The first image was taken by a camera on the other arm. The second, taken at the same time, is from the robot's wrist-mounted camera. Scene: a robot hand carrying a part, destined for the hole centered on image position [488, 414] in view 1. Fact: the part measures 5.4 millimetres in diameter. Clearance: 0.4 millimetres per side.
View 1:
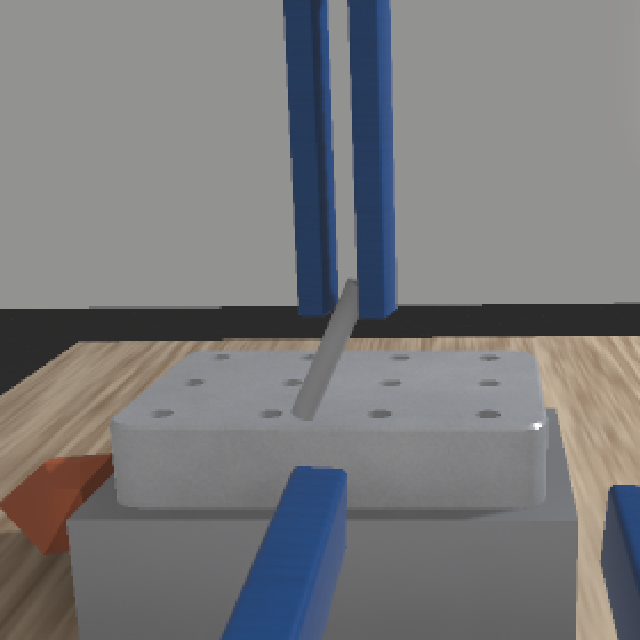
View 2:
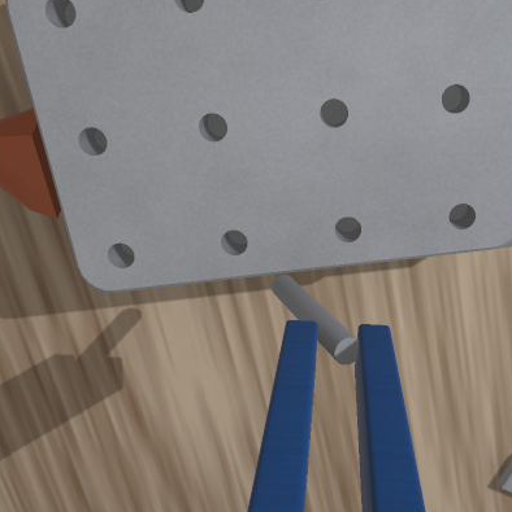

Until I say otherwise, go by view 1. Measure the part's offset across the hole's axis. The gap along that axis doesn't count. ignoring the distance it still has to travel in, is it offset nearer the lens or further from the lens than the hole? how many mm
nearer the lens, 6.2 mm
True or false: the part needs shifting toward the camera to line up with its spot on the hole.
False
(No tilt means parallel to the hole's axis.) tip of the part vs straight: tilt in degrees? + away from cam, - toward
+6.2°
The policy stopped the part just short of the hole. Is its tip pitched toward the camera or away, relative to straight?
Its tip is pitched away from the camera.
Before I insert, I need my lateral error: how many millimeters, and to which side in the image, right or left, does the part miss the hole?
43.5 mm, left
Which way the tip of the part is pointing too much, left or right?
It points too much to the left.
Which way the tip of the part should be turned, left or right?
It should be turned to the right.
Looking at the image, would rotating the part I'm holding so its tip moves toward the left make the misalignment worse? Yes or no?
Yes
